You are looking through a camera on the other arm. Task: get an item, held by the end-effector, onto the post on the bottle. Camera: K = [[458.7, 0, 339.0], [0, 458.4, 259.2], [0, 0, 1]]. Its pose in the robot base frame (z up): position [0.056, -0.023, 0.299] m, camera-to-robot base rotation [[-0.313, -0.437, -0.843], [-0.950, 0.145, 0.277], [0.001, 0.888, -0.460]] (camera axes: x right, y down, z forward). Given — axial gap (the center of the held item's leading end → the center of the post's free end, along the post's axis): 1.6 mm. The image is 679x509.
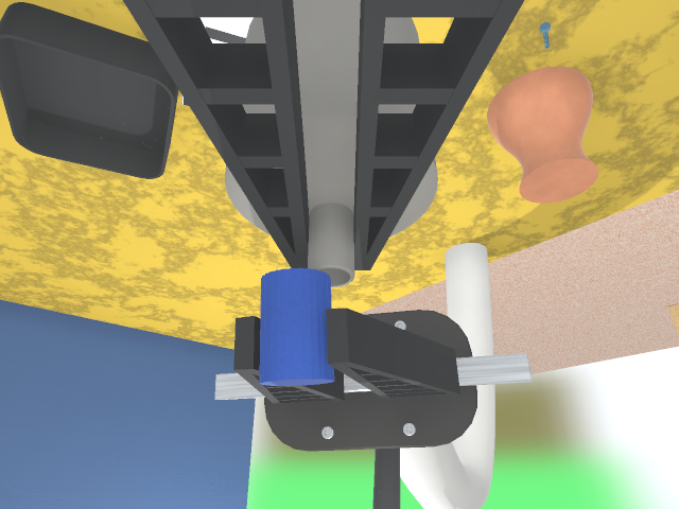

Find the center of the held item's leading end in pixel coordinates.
[296, 279]
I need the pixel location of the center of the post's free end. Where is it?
[330, 277]
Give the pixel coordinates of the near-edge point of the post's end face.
[332, 266]
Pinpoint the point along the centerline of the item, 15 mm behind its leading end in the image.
[296, 342]
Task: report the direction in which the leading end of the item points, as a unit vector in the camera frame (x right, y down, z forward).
[-0.04, -0.94, 0.33]
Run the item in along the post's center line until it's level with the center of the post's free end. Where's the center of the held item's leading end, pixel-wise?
[296, 272]
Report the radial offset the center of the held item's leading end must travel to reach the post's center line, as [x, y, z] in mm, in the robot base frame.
[-4.8, -7.0, 0.1]
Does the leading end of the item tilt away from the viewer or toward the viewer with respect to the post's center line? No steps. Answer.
toward
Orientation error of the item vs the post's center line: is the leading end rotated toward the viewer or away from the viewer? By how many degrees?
toward, 10°
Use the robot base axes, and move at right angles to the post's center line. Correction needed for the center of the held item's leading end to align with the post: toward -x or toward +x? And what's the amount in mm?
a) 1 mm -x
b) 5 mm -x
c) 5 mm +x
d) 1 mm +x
b
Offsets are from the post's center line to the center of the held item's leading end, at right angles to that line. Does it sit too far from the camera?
No.
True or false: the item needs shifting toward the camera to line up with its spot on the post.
False
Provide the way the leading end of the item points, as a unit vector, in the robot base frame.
[0.14, 0.00, -0.99]
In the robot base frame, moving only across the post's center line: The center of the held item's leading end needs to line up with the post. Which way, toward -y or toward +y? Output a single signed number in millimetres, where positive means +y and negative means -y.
-7
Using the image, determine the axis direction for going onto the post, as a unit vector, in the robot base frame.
[-0.04, 0.01, -1.00]
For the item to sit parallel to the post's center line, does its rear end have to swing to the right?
no
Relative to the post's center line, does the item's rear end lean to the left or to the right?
right
